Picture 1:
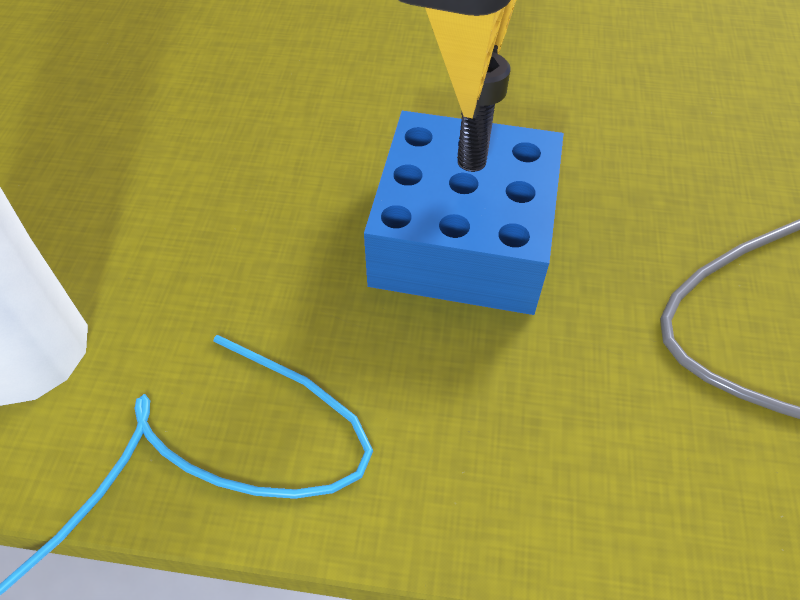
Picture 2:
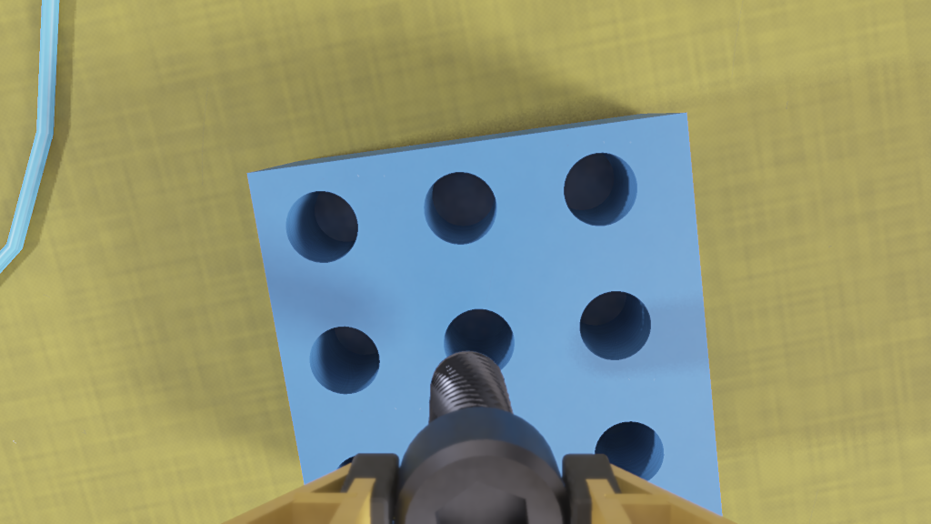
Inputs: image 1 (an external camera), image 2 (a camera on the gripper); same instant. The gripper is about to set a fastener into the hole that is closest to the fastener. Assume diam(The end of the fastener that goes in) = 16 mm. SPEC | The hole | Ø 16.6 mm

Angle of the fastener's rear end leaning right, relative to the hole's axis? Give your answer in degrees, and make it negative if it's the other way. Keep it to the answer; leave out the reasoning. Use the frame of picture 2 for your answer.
3
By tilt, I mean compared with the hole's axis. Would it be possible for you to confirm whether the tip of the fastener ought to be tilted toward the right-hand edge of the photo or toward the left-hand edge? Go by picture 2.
It ought to be tilted toward the right-hand edge.
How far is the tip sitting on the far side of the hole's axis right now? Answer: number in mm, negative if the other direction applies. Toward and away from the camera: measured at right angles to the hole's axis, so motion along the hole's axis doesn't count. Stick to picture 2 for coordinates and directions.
4
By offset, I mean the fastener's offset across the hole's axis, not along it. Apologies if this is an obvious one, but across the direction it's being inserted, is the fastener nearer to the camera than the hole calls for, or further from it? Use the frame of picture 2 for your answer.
further
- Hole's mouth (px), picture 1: (463,183)
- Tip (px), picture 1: (471,162)
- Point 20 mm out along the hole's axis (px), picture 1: (466,157)
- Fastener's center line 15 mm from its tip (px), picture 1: (474,140)
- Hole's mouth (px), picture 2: (479,343)
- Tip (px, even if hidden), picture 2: (467,385)
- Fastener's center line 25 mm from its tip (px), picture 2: (472,431)
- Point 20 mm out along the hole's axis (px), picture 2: (478,369)
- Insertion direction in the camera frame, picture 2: [0.02, -0.18, 0.98]
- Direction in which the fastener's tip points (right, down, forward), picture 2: [-0.04, -0.17, 0.98]
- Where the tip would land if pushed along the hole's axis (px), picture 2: (468,358)
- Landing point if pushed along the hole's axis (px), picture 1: (468,187)
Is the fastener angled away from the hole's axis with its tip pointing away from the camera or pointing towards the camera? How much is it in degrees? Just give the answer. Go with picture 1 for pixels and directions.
3° towards
